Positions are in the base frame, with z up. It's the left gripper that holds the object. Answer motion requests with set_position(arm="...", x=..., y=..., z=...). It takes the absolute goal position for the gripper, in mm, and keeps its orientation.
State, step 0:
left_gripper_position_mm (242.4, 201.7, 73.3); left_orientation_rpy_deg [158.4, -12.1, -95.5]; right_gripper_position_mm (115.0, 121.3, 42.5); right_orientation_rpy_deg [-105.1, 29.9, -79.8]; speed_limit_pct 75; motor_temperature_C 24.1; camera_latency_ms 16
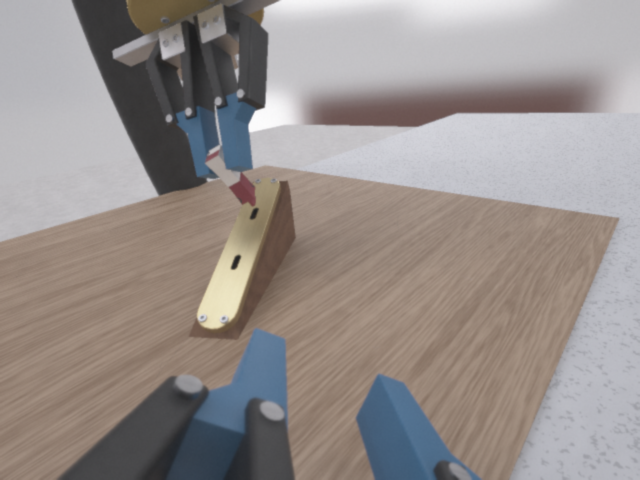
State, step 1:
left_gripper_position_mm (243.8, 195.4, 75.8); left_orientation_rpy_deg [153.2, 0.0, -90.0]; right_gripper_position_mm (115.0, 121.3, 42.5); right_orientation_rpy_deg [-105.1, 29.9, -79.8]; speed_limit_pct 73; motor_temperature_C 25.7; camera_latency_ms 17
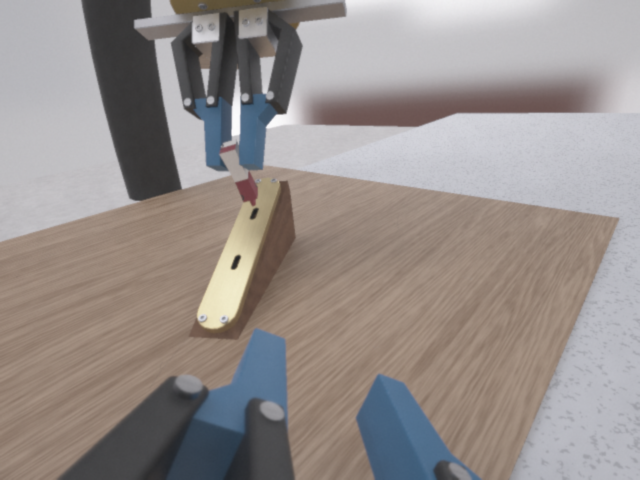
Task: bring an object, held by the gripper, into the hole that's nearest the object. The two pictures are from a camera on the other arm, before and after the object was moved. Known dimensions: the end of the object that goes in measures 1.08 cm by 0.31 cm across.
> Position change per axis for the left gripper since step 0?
(1.4, -6.3, 2.5)
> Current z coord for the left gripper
75.8 mm
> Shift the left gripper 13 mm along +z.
set_position(arm="left", x=243.8, y=195.4, z=88.8)
